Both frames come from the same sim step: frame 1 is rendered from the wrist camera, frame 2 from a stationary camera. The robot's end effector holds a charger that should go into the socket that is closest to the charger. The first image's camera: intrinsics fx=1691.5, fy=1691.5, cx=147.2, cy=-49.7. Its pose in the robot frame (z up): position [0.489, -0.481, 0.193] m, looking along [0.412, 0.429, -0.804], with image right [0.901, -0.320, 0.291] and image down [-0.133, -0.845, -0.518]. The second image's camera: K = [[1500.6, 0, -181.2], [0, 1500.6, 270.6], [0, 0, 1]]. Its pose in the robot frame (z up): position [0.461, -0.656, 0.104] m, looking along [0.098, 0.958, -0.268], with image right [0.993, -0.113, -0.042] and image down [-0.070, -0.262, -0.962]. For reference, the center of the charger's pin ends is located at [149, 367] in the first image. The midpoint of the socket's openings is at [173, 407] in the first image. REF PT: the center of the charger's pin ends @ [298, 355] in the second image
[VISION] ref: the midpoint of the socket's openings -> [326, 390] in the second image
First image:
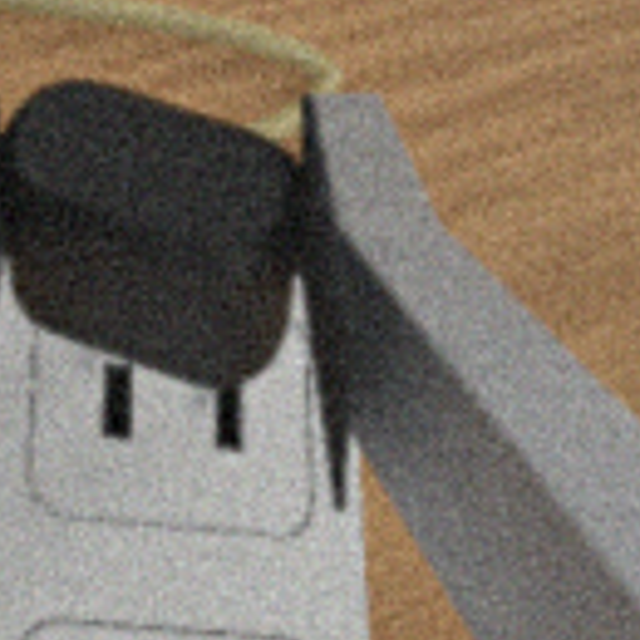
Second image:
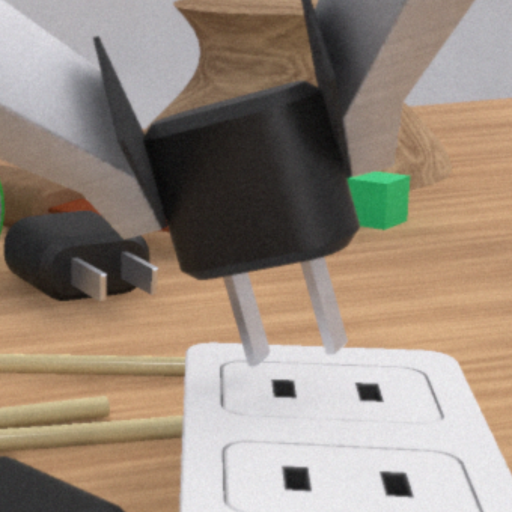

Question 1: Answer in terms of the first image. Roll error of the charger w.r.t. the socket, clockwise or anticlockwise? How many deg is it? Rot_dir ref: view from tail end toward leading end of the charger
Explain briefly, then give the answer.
Across its leading end, its midline runs from [88, 345] to [212, 390]
Matched to the socket, that would run from [83, 367] to [216, 367]
So it's rolled about 21° clockwise
So: clockwise, 21°
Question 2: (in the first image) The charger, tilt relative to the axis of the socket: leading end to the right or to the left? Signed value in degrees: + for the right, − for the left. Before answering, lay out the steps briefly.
Leading end at [149, 367]
30 mm back along its center line: [149, 228]
If it were straight, that would be at [244, 263]
The difference has a component of 89.7 px to the left
At about 10.32 px/mm, that's 89.7 / 10.32 = 8.7 mm
Its tail end leans asin(8.7 / 30) = 17° that way, so its leading end points to the right
So: 17
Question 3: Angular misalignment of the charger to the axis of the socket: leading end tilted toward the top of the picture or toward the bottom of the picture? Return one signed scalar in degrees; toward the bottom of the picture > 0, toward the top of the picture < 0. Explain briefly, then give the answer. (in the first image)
Leading end at [149, 367]
30 mm back along its center line: [149, 228]
If it were straight, that would be at [244, 263]
The difference has a component of 29.8 px toward the top of the picture
At about 10.09 px/mm, that's 29.8 / 10.09 = 3.0 mm
Its tail end leans asin(3.0 / 30) = 6° that way, so its leading end points toward the bottom of the picture
So: 6
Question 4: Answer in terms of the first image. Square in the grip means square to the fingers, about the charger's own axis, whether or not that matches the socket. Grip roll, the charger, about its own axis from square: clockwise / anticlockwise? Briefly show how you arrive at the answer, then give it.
Across its leading end, its midline runs from [88, 345] to [212, 390]
Square in the fingers, that would run from [83, 367] to [216, 367]
So it's rolled about 21° clockwise
So: clockwise
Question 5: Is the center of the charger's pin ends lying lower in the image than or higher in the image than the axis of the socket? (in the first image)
higher
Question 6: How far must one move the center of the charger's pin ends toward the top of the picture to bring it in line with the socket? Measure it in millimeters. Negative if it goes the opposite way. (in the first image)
-2.5
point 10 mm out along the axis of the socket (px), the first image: [203, 378]
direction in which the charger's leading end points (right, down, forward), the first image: [0.00, 0.62, 0.78]
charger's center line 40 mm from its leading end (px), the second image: [229, 112]
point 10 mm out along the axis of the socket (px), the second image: [329, 329]
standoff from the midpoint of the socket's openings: 4.7 mm
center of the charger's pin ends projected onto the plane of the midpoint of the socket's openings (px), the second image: [297, 383]
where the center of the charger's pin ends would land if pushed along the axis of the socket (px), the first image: [137, 381]
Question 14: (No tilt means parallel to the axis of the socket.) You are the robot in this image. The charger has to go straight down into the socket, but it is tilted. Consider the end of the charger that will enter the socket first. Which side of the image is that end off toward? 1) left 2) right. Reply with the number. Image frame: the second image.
2
